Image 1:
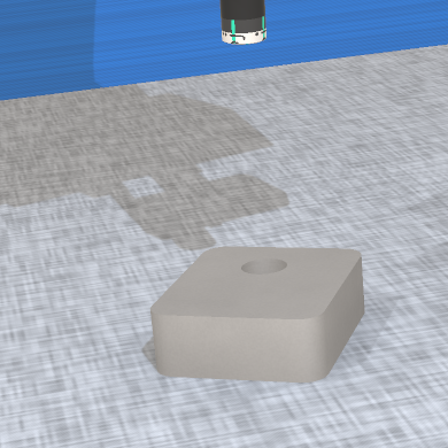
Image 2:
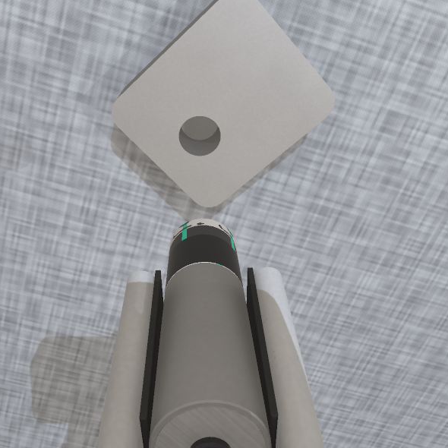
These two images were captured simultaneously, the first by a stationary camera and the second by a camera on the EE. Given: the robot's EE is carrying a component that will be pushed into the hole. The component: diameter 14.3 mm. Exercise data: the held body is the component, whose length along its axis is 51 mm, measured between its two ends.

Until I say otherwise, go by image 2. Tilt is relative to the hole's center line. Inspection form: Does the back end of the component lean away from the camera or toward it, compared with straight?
The back end leans 4° toward the camera.
